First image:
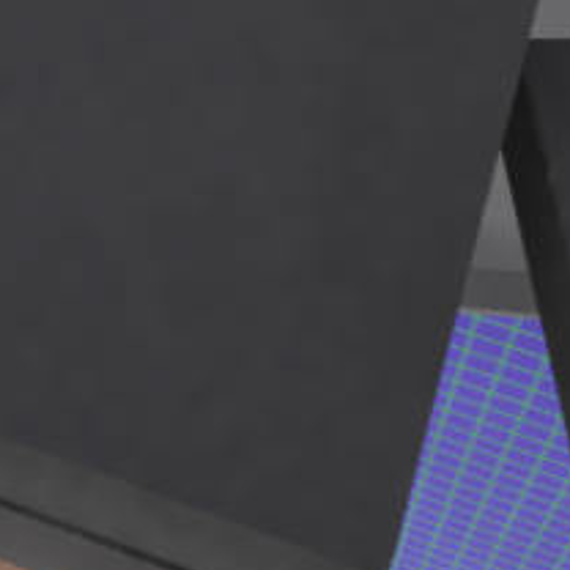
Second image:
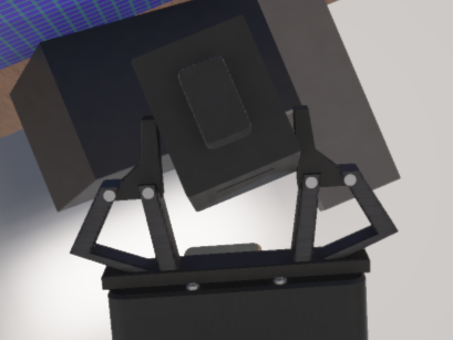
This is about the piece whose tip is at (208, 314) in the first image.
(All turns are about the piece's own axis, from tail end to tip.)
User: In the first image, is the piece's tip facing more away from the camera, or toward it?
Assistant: Away
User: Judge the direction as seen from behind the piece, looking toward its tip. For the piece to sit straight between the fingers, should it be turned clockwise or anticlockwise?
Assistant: Anticlockwise
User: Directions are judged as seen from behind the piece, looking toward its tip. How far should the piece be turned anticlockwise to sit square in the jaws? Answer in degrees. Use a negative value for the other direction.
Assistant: 19.0
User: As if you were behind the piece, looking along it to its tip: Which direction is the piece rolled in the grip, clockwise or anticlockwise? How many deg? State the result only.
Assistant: 19.0° clockwise
